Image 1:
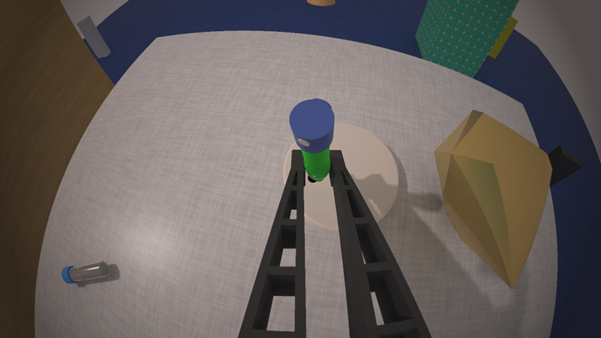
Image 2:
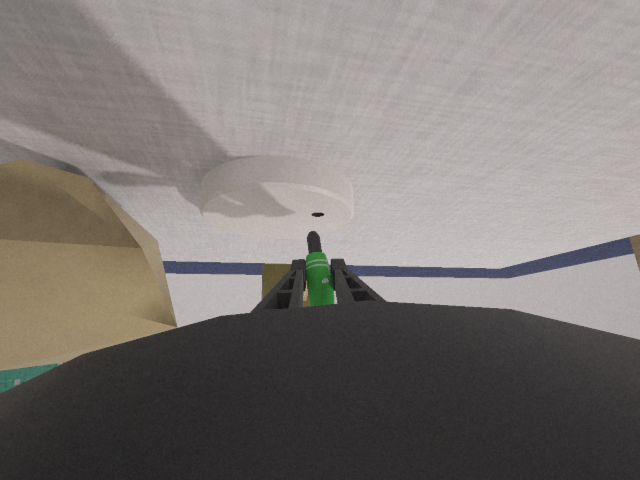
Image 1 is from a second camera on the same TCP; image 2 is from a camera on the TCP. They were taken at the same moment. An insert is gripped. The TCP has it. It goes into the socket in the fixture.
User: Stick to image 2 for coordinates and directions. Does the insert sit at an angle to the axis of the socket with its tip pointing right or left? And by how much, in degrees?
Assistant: 6.2 degrees left
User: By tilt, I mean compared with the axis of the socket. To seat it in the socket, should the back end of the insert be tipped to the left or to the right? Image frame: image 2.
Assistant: left
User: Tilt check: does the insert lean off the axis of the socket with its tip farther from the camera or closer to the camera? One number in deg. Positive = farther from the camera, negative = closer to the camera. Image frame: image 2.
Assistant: 10.5
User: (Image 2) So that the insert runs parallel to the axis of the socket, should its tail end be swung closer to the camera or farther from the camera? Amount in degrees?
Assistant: 10.5 degrees farther
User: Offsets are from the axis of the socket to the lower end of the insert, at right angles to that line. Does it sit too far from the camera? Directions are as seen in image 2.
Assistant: No.
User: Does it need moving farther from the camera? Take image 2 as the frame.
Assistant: Yes.
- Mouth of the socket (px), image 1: (312, 177)
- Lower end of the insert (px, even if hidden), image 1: (318, 177)
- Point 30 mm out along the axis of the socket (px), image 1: (316, 152)
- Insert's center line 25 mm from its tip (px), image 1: (317, 164)
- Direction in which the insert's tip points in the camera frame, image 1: [0.11, 0.25, 0.96]
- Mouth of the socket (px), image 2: (317, 214)
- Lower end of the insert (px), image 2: (312, 232)
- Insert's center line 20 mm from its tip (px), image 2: (318, 273)
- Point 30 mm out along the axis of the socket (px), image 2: (319, 277)
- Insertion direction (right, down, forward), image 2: [-0.02, -0.96, 0.27]
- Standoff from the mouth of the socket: 10.2 mm
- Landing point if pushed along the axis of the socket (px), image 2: (312, 211)
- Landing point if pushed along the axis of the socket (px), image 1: (317, 184)
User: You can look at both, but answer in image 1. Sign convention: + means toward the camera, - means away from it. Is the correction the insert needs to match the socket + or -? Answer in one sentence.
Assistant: The correction is -.
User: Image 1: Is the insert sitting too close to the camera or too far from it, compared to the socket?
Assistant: Too close
